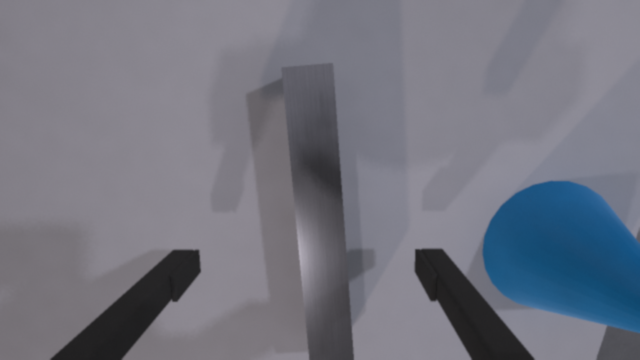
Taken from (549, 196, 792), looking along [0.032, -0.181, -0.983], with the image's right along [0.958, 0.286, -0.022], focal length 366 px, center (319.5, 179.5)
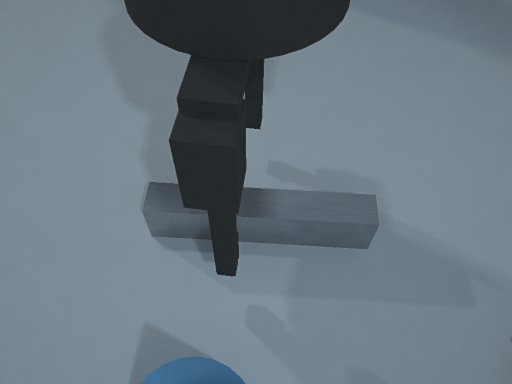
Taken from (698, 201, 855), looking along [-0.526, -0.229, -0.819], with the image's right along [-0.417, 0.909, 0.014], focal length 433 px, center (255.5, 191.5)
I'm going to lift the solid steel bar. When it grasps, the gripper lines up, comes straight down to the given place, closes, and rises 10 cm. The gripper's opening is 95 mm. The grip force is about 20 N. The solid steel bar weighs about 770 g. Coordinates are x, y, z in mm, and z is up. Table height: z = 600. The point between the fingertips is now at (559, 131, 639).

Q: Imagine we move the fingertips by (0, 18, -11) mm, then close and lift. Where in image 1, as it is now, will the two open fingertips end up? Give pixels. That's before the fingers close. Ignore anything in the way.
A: (218, 217) and (423, 215)

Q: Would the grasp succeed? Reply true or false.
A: true

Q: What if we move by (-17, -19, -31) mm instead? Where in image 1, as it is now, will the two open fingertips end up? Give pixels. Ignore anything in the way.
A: (181, 260) and (358, 259)
